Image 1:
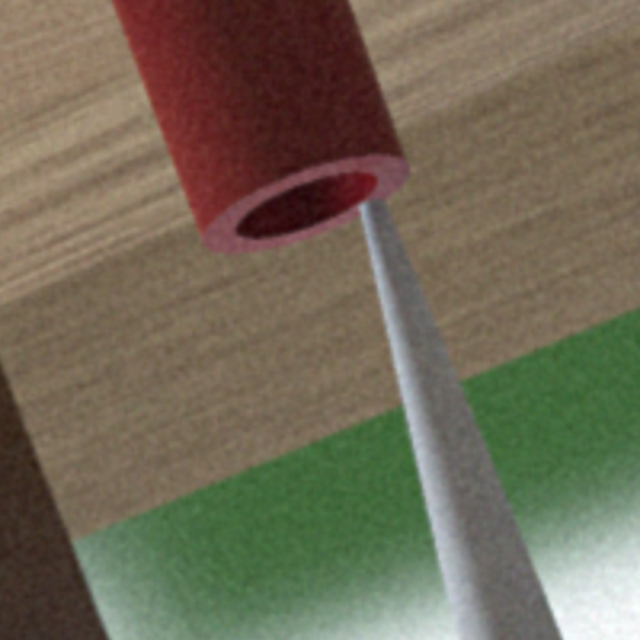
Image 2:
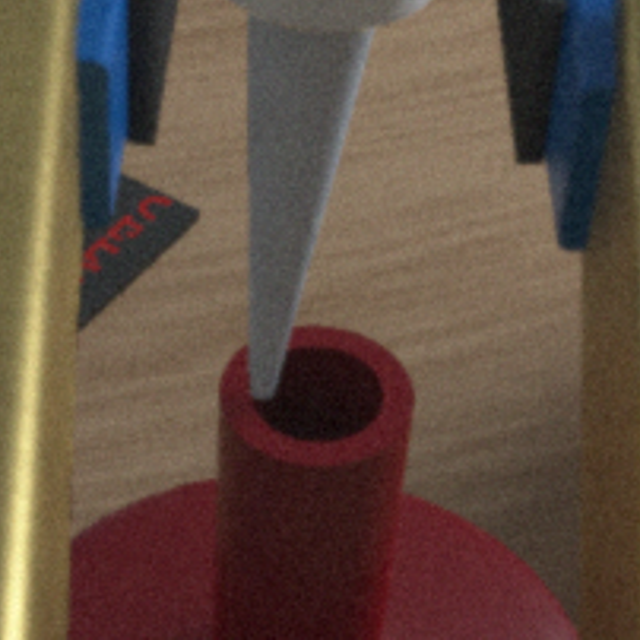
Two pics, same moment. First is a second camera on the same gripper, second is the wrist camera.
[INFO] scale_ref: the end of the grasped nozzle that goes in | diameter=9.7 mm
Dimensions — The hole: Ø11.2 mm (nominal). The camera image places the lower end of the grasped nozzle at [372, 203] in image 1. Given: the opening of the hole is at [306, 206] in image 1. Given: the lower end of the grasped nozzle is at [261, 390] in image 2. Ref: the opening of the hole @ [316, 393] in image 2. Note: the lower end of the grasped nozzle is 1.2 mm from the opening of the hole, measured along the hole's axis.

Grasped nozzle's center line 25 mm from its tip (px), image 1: [475, 530]
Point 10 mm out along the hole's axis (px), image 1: [355, 338]
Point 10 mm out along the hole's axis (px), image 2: [323, 314]
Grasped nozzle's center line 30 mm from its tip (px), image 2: [297, 126]
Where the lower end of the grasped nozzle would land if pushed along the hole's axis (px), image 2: [260, 399]
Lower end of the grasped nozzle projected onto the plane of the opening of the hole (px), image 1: [366, 187]
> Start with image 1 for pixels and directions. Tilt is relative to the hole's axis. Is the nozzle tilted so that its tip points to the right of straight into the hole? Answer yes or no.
yes
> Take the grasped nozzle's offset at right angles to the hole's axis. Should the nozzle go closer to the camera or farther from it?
Closer
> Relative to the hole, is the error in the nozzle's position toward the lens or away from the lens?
Away from the lens
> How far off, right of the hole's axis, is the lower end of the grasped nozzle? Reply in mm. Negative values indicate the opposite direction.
4.6
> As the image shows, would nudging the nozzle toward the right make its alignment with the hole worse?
Yes
